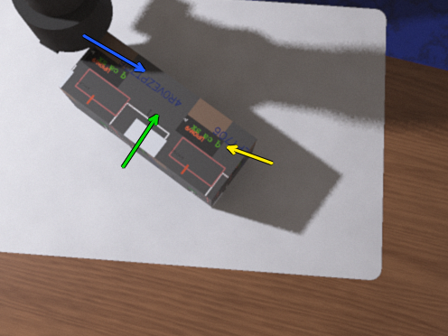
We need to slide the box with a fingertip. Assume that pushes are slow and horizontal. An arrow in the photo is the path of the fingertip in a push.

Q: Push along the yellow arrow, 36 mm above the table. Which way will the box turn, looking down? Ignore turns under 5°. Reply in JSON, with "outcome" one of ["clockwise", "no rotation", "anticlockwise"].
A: {"outcome": "no rotation"}
